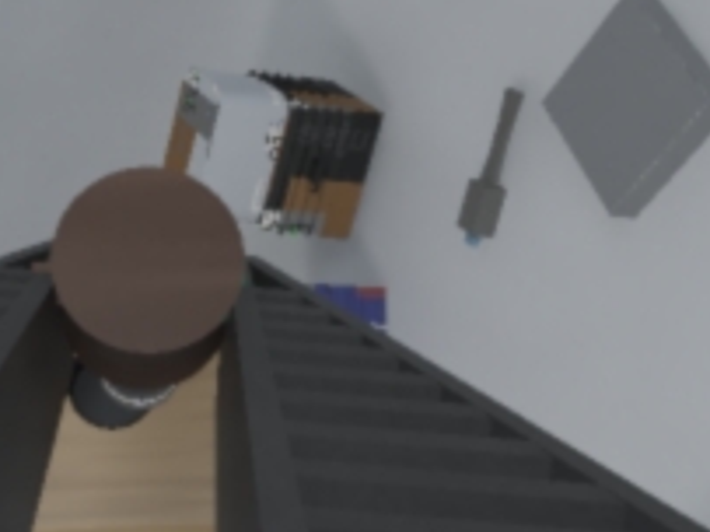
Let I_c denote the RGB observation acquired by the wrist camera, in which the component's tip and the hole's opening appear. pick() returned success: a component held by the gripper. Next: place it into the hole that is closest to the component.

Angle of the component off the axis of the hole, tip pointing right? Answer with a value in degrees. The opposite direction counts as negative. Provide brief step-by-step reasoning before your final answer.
Tip at [139, 370]
30 mm back along its center line: [144, 305]
If it were straight, that would be at [137, 298]
The difference has a component of 7.2 px right
At about 9.48 px/mm, that's 7.2 / 9.48 = 0.8 mm
Its back end leans asin(0.8 / 30) = 2° that way, so its tip points left
Answer: -2
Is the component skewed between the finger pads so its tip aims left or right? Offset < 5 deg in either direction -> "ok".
ok
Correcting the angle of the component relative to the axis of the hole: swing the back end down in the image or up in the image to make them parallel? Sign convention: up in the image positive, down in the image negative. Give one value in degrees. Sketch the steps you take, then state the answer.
Tip at [139, 370]
30 mm back along its center line: [144, 305]
If it were straight, that would be at [137, 298]
The difference has a component of 7.4 px down in the image
At about 9.16 px/mm, that's 7.4 / 9.16 = 0.8 mm
Its back end leans asin(0.8 / 30) = 2° that way, so its tip points up in the image
Answer: 2
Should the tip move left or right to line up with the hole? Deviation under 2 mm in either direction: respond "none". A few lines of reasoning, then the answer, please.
Tip at [139, 370], hole at [112, 382]
Gap along the axis ≈ 11.8 mm
Pushed straight in, it lands at [140, 392]
Its miss has a component of 28.0 px right
Scale that way ≈ 7.33 px/mm
Offset = 28.0 / 7.33 = 3.8 mm
Answer: Left
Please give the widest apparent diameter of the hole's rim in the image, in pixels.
86
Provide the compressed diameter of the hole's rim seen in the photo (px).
84
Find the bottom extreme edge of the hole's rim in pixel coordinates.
[111, 425]
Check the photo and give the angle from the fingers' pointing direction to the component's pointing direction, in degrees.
34
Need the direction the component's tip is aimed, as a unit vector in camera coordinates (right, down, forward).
[-0.03, 0.42, 0.91]
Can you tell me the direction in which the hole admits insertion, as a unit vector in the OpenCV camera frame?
[-0.01, 0.45, 0.90]
